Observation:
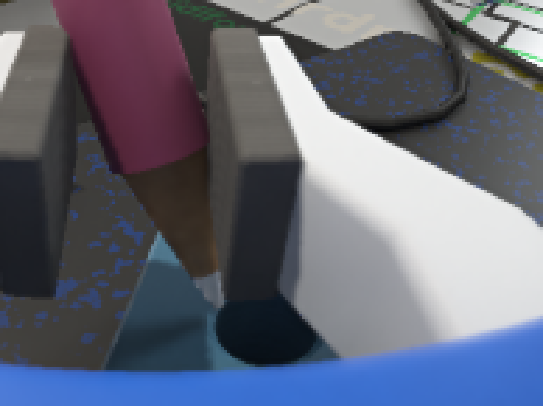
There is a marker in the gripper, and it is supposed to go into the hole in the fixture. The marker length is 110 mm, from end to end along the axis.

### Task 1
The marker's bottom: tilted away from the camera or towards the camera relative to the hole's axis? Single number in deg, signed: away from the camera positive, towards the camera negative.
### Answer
-19
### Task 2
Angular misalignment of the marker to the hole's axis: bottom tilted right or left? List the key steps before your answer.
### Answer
Bottom at (218, 306)
50 mm back along its center line: (111, 9)
If it were straight, that would be at (248, 22)
The difference has a component of 159.0 px left
At about 7.57 px/mm, that's 159.0 / 7.57 = 21.0 mm
Its top leans asin(21.0 / 50) = 25° that way, so its bottom points right
Final answer: Right
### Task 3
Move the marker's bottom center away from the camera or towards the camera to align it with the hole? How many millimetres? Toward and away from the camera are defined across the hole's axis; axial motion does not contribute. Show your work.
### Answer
Bottom at (218, 306), hole at (267, 322)
Gap along the axis ≈ 1.8 mm
Pushed straight in, it lands at (217, 313)
Its miss has a component of 2.5 px away from the camera
Scale that way ≈ 4.72 px/mm
Offset = 2.5 / 4.72 = 0.5 mm
Final answer: Towards, 0.5 mm
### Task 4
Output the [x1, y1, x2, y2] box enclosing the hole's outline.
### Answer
[215, 285, 319, 362]
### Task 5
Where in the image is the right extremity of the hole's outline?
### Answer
(319, 327)
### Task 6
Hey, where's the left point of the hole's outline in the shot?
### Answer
(215, 315)
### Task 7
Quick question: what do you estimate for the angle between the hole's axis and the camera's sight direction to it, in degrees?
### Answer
39 deg
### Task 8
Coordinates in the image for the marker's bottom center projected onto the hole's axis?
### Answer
(269, 315)
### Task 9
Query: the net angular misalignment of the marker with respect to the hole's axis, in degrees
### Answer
31 deg
